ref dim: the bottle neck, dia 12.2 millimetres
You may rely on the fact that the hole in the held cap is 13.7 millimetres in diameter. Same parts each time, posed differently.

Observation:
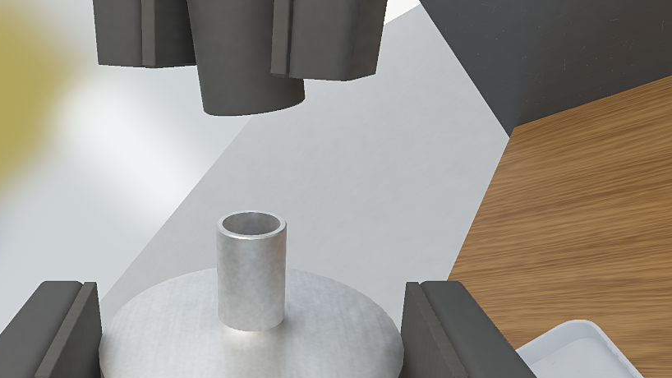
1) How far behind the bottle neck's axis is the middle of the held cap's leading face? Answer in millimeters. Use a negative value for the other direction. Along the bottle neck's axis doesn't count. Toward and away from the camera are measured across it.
3

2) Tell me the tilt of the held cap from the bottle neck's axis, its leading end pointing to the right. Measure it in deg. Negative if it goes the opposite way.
7
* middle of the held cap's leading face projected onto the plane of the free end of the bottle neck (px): (254, 215)

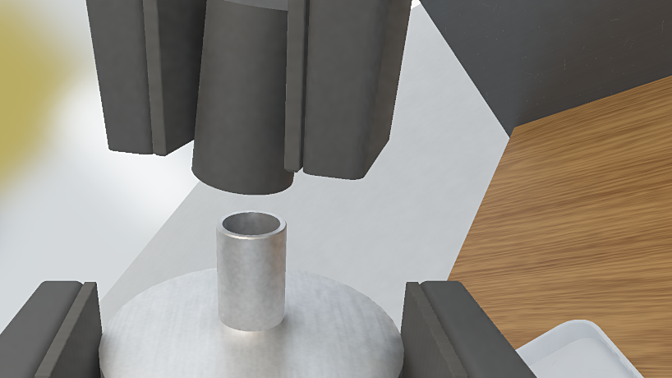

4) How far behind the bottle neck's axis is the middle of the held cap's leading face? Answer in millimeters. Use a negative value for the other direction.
-1

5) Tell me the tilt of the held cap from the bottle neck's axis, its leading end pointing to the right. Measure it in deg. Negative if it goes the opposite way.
-7
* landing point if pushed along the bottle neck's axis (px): (242, 225)

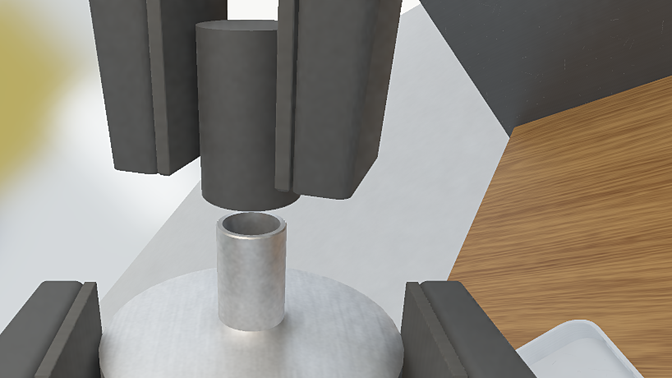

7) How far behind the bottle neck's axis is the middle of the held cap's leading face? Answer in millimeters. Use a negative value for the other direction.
0

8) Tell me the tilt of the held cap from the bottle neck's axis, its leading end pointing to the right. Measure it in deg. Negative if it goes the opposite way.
0
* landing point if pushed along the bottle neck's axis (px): (251, 223)
